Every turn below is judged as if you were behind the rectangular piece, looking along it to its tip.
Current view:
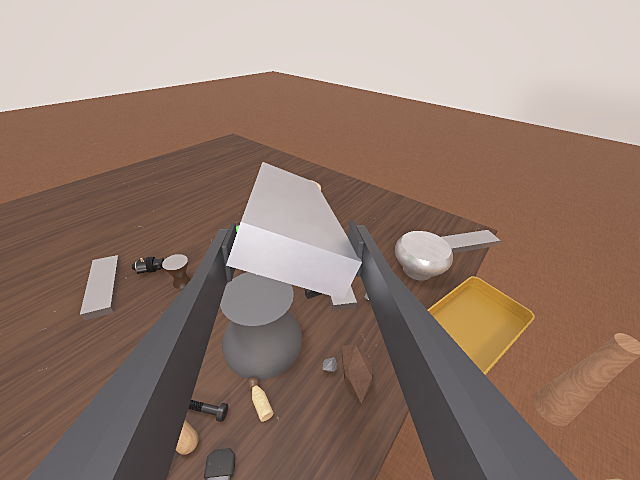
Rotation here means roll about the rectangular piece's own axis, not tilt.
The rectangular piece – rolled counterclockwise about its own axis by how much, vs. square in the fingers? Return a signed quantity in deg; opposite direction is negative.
-22

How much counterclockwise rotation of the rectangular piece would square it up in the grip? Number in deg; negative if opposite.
22
